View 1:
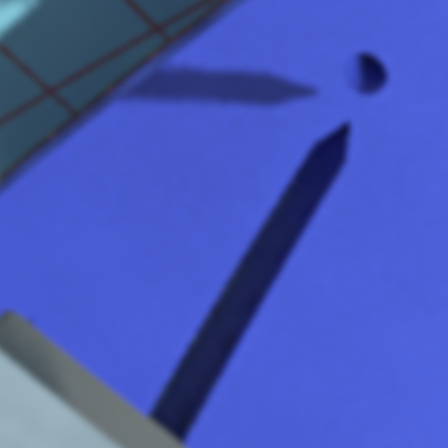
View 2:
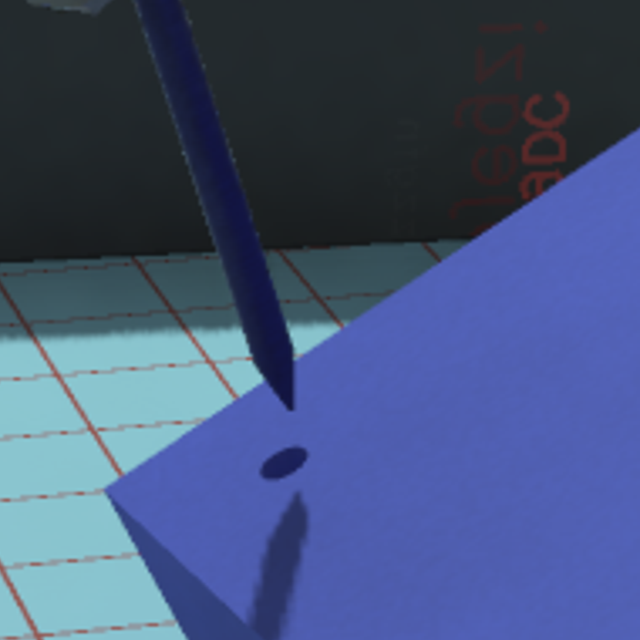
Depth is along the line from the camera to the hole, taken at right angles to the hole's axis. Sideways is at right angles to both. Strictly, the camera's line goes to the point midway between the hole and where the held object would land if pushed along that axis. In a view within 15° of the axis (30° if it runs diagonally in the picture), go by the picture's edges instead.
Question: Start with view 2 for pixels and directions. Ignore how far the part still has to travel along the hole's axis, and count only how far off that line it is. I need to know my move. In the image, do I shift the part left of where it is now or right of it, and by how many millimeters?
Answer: Left of it, 2.1 mm
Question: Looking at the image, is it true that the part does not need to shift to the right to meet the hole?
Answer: Yes
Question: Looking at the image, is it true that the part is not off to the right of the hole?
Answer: No
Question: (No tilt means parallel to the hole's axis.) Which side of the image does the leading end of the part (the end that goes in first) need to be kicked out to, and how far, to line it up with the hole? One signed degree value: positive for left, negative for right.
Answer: -8°
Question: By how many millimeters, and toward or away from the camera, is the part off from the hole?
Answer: 1.0 mm toward the camera.
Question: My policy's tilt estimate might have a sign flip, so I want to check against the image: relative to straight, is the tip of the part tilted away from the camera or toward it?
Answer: The tip is tilted away from the camera.
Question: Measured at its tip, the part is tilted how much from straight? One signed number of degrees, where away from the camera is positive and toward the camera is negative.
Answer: +5°
